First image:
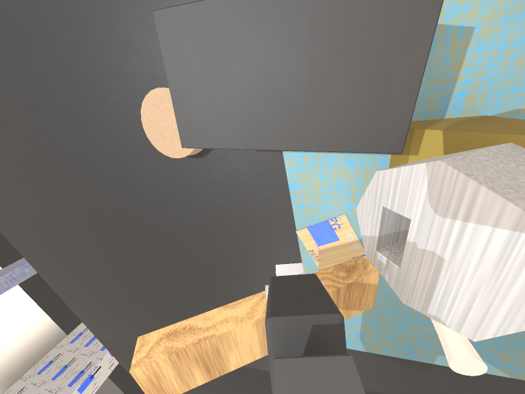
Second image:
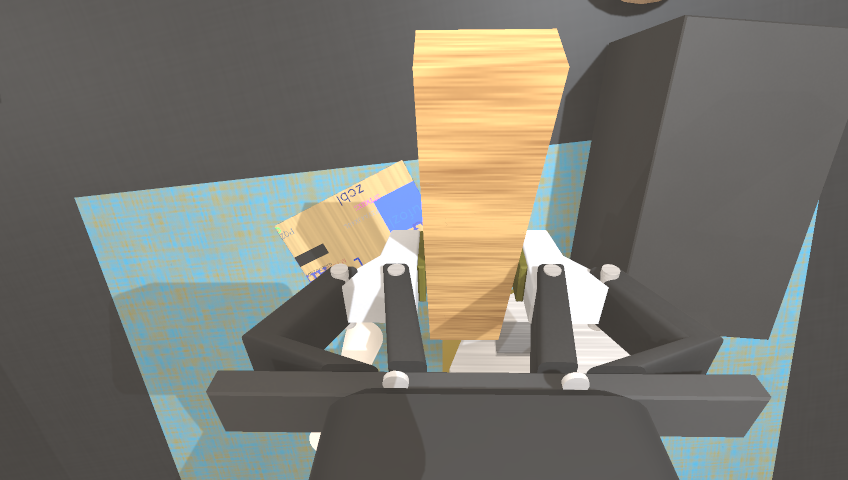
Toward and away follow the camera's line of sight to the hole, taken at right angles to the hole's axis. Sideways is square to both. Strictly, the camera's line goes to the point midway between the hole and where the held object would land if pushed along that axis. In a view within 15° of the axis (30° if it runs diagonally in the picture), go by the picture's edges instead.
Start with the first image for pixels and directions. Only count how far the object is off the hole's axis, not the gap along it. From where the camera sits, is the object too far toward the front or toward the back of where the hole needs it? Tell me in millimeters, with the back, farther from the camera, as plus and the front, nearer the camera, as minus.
+23 mm
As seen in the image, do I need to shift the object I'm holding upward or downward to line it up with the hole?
upward
